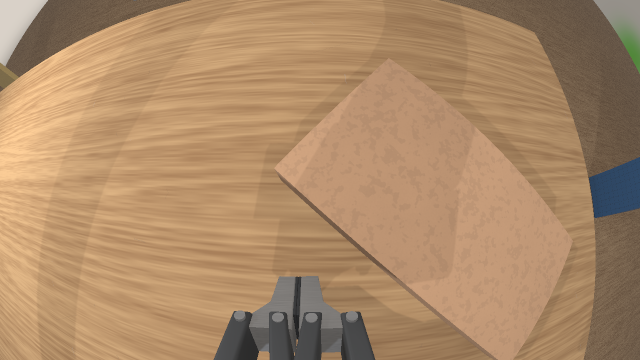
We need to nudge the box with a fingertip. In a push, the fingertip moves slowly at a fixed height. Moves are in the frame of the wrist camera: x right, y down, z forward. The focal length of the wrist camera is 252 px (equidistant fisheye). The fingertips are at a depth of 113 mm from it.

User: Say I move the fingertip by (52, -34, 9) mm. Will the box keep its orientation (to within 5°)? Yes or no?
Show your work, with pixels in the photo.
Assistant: The push goes from (300, 290) to (403, 217).
In the photo, it goes mostly right.
The center of mass is at (457, 218).
The push's line passes above the center of mass.
Pushing right, above the center of mass, turns it clockwise.
Answer: No
